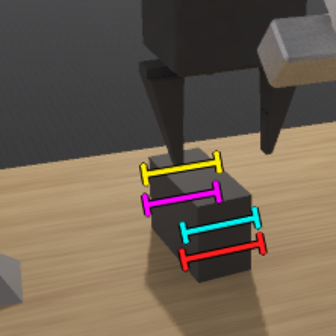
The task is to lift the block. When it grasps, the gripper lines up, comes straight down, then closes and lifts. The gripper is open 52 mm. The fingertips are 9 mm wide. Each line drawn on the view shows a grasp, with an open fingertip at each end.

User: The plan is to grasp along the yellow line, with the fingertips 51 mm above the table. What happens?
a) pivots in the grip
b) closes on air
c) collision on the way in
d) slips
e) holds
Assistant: e
